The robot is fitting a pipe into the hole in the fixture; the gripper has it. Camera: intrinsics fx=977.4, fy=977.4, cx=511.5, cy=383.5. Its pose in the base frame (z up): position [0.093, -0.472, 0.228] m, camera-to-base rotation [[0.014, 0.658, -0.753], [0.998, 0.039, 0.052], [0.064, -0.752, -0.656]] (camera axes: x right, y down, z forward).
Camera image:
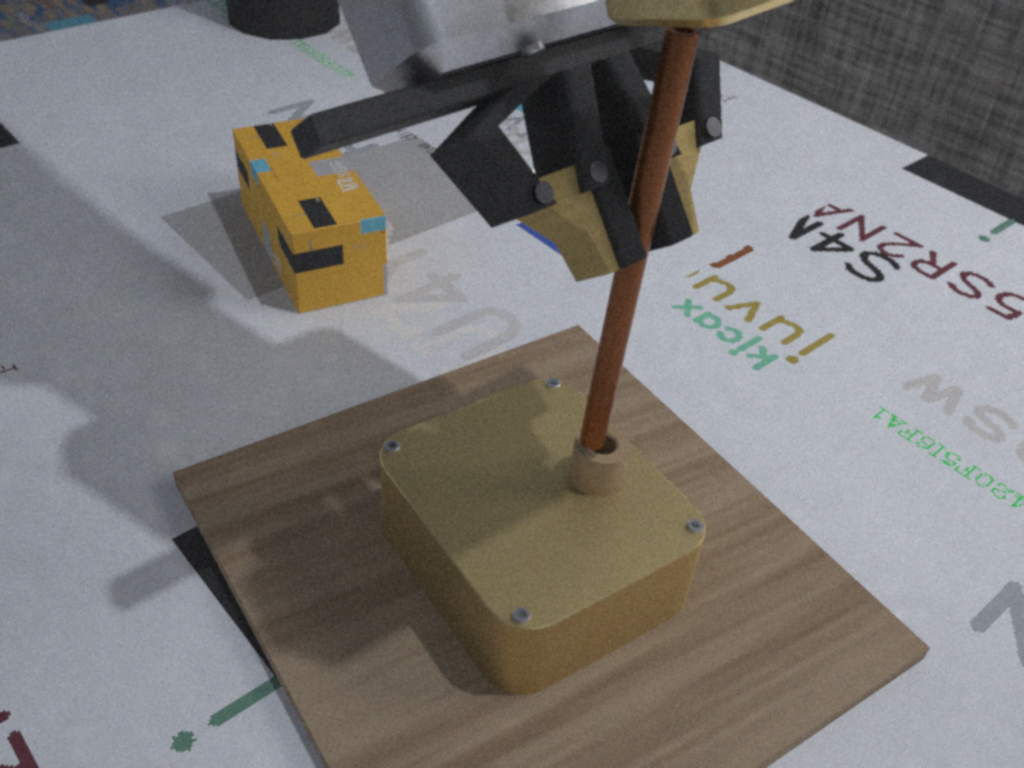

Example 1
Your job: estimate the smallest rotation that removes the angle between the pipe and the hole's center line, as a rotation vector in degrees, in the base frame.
[3, 2, 0]
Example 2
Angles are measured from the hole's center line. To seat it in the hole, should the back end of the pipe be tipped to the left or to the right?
left
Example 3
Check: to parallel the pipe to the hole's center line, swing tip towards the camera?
no
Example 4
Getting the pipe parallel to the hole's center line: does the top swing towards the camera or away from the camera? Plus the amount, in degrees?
3 deg towards
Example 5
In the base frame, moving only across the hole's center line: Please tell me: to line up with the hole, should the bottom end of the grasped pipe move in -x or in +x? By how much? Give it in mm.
2.9 mm -x
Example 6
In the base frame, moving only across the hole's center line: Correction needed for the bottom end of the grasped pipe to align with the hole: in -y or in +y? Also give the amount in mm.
3.6 mm +y
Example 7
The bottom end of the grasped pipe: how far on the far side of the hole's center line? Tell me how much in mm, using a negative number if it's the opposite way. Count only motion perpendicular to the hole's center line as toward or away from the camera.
-3.5
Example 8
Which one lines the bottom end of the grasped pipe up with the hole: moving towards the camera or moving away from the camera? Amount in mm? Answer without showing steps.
3.5 mm away
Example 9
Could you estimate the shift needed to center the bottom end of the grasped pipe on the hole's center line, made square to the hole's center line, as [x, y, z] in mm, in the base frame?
[-2.9, 3.6, 0.0]
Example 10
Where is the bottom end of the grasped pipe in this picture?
x=591, y=440
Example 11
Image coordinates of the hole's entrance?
x=602, y=443
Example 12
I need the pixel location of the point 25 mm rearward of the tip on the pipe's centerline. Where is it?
x=608, y=365
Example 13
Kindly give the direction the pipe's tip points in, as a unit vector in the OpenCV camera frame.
[-0.11, 0.77, 0.63]
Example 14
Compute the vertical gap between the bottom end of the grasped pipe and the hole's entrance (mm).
3.4
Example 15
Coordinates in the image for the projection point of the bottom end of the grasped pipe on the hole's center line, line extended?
x=604, y=433
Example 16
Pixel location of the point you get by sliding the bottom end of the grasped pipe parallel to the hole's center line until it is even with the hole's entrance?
x=590, y=450
